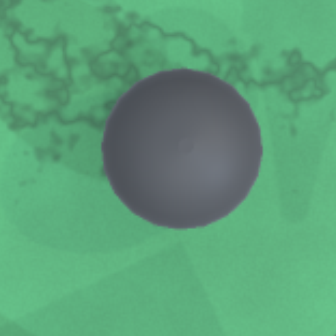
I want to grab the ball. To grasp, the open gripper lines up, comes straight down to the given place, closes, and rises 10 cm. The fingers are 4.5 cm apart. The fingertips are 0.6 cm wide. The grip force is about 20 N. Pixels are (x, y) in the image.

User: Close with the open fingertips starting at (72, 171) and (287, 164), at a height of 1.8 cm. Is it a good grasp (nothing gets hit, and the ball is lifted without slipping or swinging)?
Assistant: Yes
